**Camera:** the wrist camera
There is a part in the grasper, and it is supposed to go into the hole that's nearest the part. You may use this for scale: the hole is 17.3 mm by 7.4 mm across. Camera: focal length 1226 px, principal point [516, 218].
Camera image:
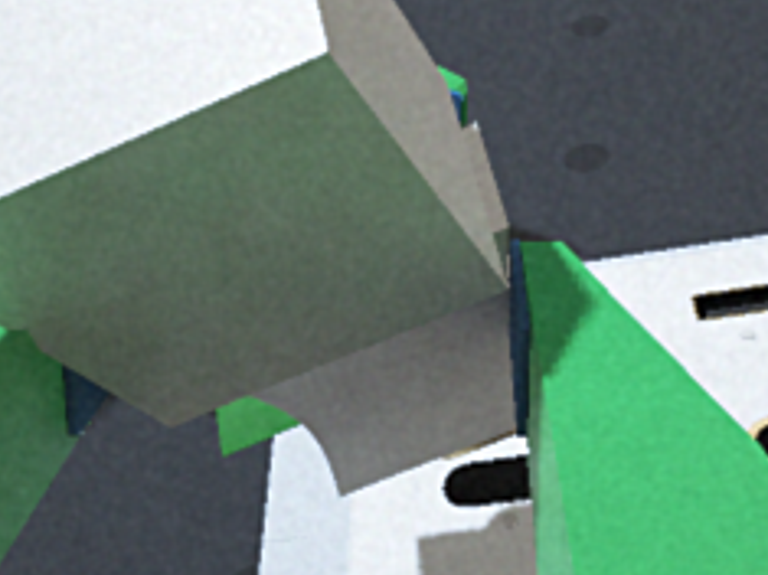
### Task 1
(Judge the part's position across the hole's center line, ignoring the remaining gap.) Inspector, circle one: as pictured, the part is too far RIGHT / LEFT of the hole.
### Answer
Left
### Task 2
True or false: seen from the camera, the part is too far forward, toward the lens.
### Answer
True
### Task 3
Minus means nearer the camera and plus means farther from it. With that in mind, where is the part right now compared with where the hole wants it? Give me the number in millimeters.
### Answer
-1.6 mm
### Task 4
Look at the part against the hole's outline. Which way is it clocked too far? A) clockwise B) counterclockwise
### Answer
B
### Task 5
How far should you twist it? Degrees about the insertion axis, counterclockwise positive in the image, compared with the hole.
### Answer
-7.3
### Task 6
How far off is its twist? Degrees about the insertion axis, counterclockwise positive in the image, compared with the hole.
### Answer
+7.3
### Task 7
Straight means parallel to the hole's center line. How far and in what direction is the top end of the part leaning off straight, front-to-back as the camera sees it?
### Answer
15.9° toward the camera
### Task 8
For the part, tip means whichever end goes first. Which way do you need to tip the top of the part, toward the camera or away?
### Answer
away
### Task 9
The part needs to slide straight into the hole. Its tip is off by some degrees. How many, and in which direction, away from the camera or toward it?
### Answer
15.9 degrees, away from the camera.
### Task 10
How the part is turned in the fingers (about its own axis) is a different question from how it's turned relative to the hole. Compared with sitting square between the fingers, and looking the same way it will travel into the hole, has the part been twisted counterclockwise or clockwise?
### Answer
counterclockwise
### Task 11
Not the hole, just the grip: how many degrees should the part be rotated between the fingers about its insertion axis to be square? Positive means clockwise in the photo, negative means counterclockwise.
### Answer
14.9°
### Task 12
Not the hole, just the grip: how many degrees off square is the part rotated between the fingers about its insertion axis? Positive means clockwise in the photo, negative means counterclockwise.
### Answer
-14.9°
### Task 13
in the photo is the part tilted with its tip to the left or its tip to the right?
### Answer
right
